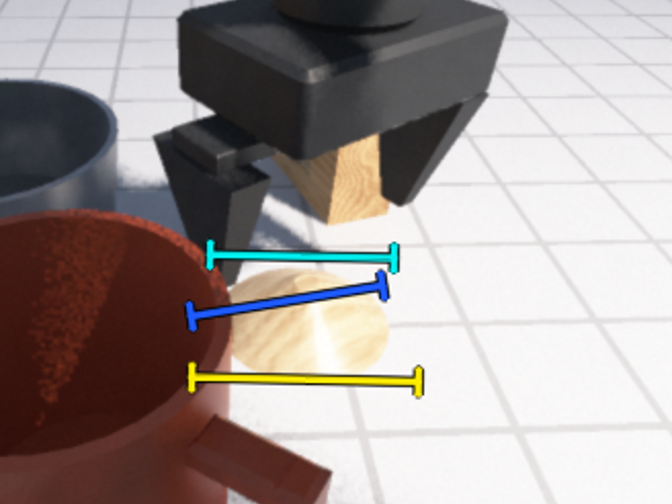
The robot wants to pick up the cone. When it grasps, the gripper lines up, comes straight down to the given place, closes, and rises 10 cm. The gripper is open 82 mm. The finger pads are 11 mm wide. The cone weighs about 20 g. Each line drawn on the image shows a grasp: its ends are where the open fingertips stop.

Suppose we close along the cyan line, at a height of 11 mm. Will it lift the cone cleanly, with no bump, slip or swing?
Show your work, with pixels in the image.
Open fingertips: (210, 254) and (394, 258)
Way in: clear.
Between the pads: nothing. They close 3 mm short of it.
Answer: No.
